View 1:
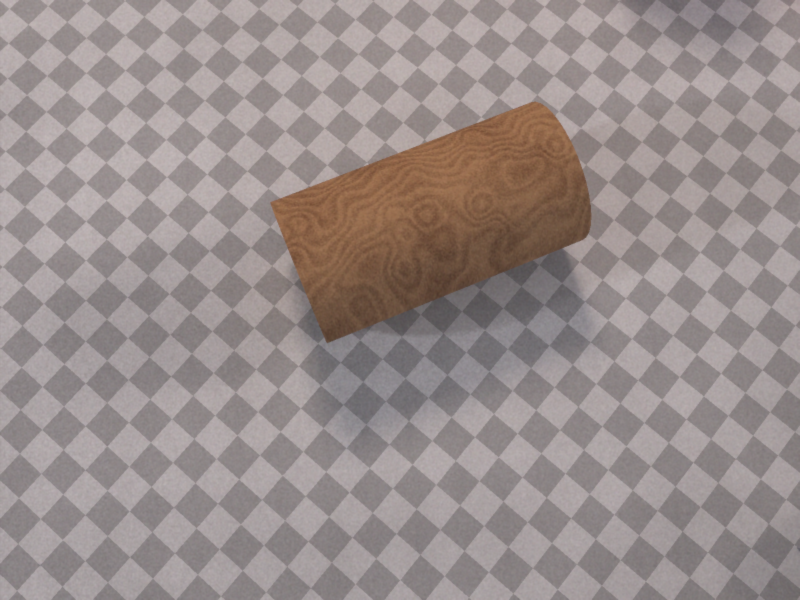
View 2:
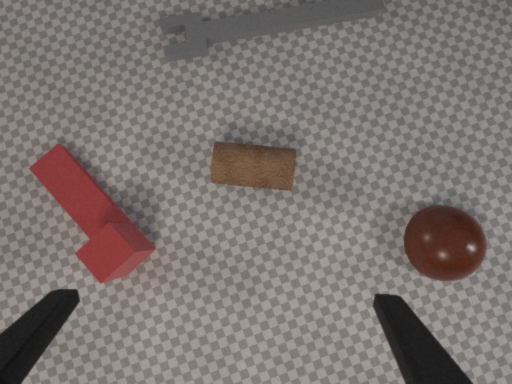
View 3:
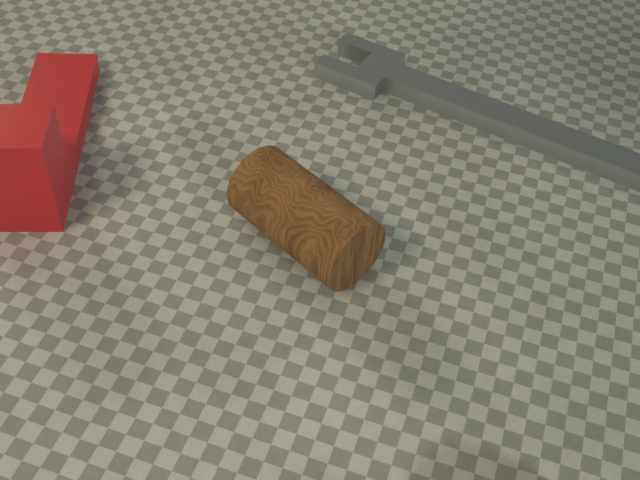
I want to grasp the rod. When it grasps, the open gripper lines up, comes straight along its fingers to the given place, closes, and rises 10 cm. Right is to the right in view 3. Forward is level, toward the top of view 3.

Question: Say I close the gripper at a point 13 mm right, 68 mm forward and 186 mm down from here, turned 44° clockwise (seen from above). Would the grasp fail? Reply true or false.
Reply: true
